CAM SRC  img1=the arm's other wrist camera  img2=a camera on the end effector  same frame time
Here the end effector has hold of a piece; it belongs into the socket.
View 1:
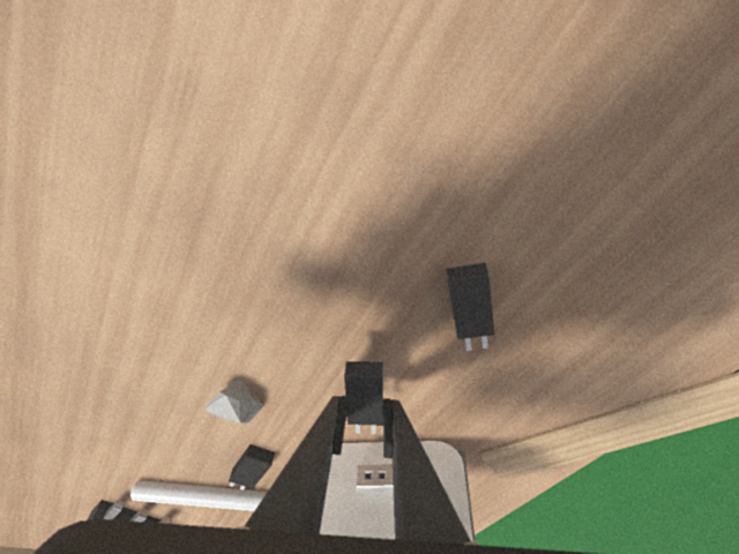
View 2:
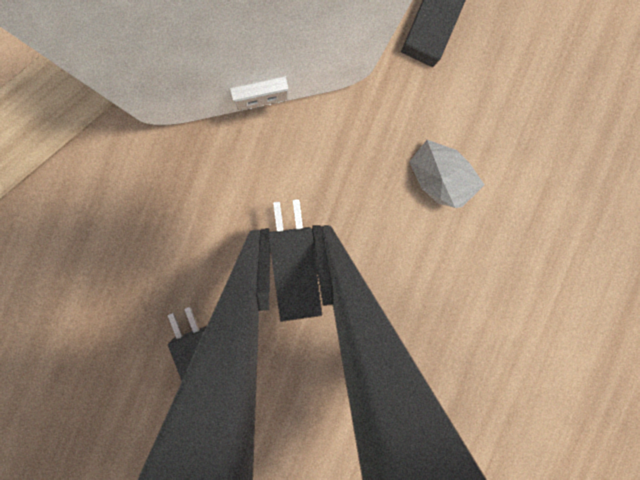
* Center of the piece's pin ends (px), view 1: [366, 431]
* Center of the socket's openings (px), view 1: [375, 475]
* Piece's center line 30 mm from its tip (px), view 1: [363, 370]
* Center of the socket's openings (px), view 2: [262, 100]
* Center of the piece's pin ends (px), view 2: [286, 201]
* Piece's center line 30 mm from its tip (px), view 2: [300, 313]
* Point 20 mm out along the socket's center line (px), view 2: [280, 177]
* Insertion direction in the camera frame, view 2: [-0.23, -0.97, -0.06]
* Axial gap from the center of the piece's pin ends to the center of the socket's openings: 26.2 mm
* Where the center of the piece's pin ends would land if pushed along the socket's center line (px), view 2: [262, 101]
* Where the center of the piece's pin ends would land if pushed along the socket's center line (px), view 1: [375, 473]
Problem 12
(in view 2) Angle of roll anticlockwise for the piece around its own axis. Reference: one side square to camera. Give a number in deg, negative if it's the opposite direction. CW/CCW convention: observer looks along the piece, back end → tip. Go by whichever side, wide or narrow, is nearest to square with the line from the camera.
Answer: 0
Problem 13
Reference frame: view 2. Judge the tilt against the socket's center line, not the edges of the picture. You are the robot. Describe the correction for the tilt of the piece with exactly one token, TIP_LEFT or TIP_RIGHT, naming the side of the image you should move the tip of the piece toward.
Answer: TIP_LEFT
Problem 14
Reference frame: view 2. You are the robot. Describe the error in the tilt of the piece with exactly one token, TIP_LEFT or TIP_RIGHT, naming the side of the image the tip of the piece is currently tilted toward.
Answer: TIP_RIGHT
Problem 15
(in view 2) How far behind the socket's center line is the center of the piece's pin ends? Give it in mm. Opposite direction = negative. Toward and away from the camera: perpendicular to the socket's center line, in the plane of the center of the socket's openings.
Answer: 0.7
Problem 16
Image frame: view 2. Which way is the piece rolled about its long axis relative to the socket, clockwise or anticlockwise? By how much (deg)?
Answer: 0°
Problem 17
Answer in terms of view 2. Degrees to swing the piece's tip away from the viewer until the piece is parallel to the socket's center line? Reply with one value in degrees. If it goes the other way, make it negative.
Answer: 1
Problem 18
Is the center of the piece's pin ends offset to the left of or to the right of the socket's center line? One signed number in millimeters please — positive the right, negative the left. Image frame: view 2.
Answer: 0.0
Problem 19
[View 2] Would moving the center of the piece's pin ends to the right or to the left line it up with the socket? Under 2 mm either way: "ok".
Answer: ok
